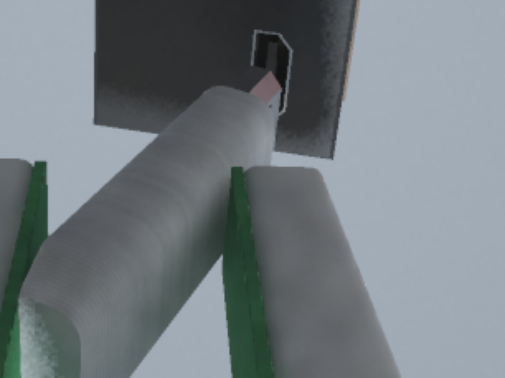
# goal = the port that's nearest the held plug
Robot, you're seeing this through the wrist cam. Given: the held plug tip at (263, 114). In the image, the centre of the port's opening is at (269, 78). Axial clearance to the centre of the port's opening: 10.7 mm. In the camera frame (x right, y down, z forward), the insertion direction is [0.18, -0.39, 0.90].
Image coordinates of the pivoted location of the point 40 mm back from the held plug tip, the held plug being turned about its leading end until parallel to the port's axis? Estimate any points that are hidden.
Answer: (224, 332)
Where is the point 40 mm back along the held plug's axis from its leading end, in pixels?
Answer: (105, 290)
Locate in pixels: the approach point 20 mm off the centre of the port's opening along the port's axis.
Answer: (255, 153)
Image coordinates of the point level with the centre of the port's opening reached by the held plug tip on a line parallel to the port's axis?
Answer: (269, 76)
